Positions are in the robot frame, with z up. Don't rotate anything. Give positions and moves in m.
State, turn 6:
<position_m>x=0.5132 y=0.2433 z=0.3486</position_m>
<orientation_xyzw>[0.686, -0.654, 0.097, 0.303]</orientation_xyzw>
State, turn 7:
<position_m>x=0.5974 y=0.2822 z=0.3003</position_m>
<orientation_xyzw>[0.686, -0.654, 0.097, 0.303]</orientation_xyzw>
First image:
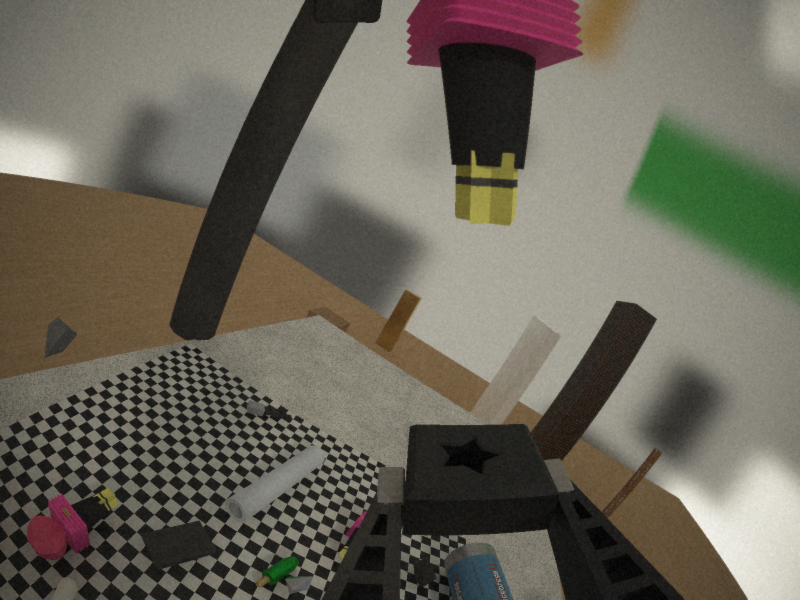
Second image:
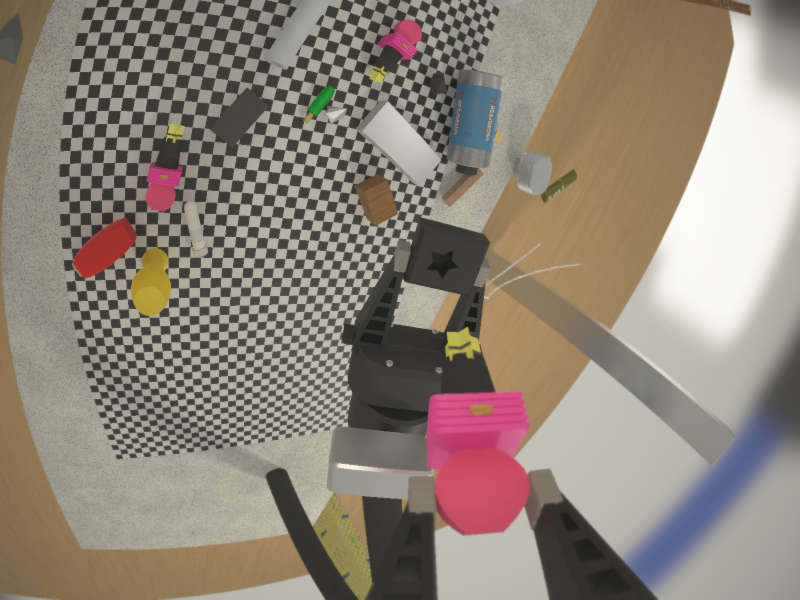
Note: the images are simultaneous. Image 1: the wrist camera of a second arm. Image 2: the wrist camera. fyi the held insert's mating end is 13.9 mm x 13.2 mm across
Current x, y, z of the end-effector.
x=0.5974 y=0.2822 z=0.3003
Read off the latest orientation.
[0.686, -0.654, 0.097, 0.303]
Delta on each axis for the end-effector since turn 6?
x=0.0842 y=0.0389 z=-0.0483
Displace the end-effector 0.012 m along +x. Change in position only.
x=0.0120 y=0.0000 z=0.0000
